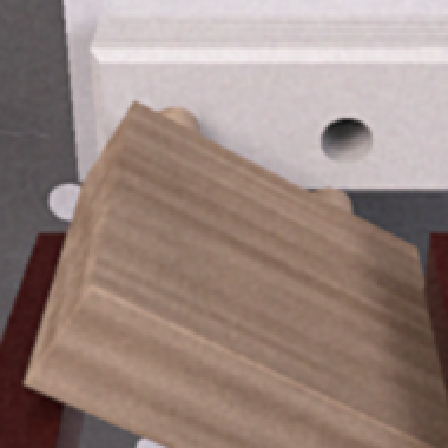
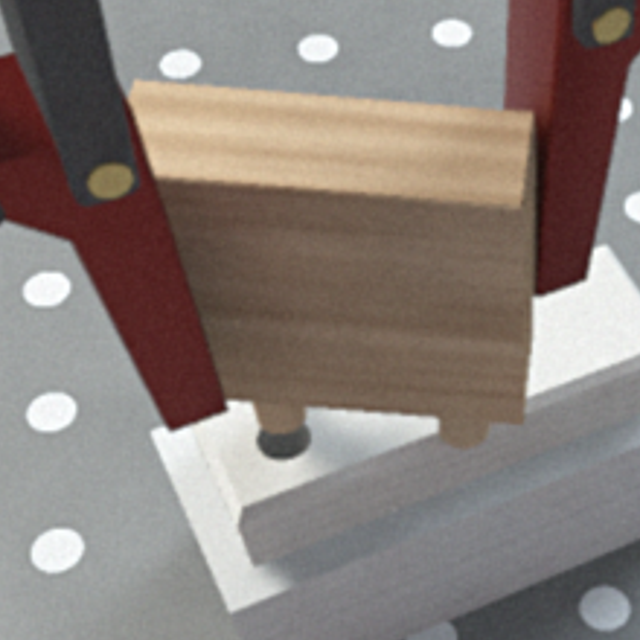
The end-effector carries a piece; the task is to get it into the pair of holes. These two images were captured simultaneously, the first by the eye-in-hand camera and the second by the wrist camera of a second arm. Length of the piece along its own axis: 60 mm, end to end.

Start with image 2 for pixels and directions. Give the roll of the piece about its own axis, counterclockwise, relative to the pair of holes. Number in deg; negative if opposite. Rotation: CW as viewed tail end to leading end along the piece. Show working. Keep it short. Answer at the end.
Across its leading end, its midline runs from (257, 413) to (488, 432)
Matched to the pair of holes, that would run from (263, 464) to (478, 382)
So it's rolled about 31° clockwise
=> -31
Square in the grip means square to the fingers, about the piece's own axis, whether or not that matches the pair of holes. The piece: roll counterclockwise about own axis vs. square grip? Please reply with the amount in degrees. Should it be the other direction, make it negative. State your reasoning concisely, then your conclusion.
Across its leading end, its midline runs from (257, 413) to (488, 432)
Square in the fingers, that would run from (263, 464) to (478, 382)
So it's rolled about 31° clockwise
=> -31
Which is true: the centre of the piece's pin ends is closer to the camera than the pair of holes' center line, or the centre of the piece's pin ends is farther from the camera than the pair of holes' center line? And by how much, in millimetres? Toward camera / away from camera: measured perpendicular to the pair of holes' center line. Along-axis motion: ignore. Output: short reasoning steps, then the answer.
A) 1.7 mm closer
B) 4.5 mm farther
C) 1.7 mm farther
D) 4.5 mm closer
Image 2: leading end at (373, 422), pair of holes at (368, 406)
Image 1: leading end at (252, 167), pair of holes at (257, 141)
Let g be the gap along the axis, d the offset away from image 2's camera, and s the offset to the right in image 2
s ≈ 0.3 mm
In image 2 it looks -2.7 mm out along the axis: 0.61 g + 0.79 d = -2.7
In image 1 it looks 4.6 mm out along the axis: 0.51 g - 0.84 d + 0.21 s = 4.6
Solving: g = 1.4 mm, d = -4.5 mm
=> D
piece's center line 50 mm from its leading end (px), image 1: (249, 370)
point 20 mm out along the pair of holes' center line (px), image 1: (257, 205)
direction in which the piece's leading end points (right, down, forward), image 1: [0.00, -0.41, 0.91]
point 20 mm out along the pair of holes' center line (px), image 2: (355, 329)
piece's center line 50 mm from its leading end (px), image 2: (334, 198)
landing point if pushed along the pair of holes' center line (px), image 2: (374, 427)
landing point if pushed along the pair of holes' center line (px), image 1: (252, 163)
